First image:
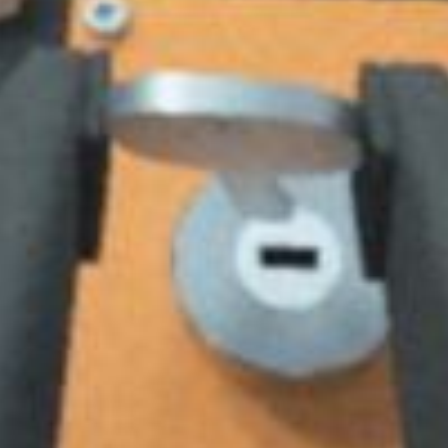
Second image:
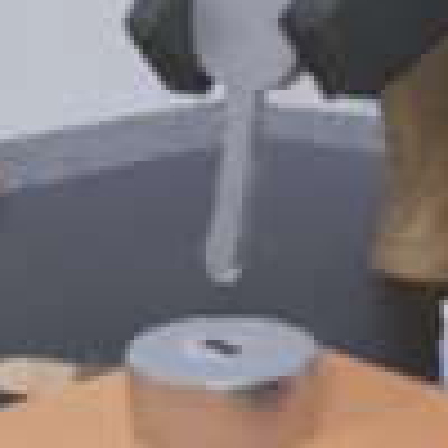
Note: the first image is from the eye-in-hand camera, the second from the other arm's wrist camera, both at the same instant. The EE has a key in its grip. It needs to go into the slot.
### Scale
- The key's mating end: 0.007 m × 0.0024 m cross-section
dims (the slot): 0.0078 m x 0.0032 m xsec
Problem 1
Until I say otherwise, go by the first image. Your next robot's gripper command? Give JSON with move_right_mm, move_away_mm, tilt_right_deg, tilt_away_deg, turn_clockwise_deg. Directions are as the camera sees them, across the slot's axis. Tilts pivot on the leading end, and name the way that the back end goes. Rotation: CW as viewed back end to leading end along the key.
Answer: {"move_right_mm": 2.0, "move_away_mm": -1.7, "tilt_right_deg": 5, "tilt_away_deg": 8, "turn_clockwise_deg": -2}
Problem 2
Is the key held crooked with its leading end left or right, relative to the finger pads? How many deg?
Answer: Right, 8°
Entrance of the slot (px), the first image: [288, 257]
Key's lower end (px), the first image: [271, 213]
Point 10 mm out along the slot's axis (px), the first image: [288, 231]
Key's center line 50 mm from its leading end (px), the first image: [222, 103]
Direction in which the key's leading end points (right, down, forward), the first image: [0.28, 0.36, 0.89]
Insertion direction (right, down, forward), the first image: [0.19, 0.48, 0.85]
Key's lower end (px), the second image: [220, 280]
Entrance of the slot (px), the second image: [222, 347]
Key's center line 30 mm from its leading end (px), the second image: [246, 79]
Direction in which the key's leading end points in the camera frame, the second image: [-0.10, 0.96, 0.27]
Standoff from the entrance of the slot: 11.5 mm
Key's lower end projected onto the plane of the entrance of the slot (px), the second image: [223, 353]
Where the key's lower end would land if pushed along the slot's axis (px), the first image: [272, 243]
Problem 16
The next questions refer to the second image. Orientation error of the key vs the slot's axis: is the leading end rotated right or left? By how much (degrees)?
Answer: Left, 9°
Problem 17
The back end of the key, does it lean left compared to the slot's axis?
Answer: No
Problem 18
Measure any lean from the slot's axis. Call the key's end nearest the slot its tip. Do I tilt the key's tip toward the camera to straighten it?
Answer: No.
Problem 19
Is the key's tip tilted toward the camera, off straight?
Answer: Yes.
